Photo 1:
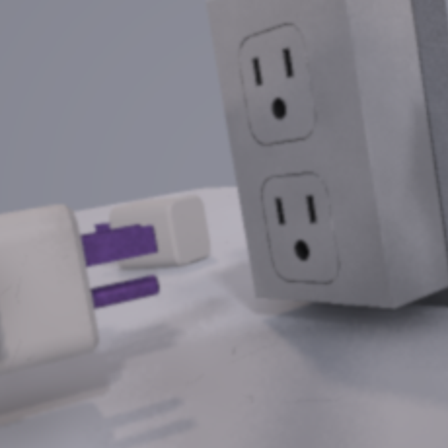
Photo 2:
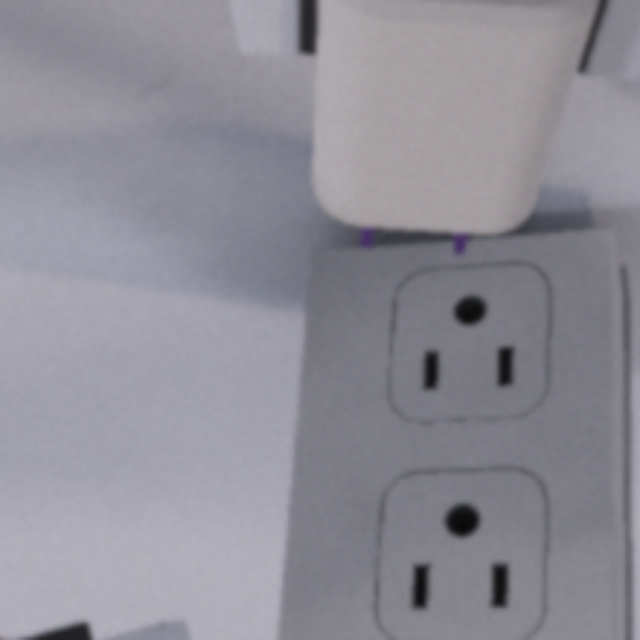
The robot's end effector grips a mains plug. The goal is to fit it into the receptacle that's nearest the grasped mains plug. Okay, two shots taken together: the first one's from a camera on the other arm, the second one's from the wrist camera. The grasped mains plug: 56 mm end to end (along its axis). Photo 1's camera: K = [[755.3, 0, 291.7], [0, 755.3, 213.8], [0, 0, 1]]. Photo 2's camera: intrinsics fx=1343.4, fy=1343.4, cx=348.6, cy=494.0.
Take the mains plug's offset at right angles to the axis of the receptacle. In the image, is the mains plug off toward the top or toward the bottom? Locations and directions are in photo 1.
Top
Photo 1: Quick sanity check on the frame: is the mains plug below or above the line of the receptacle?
Above
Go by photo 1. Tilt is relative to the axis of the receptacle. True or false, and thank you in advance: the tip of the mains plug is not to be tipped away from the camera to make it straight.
False
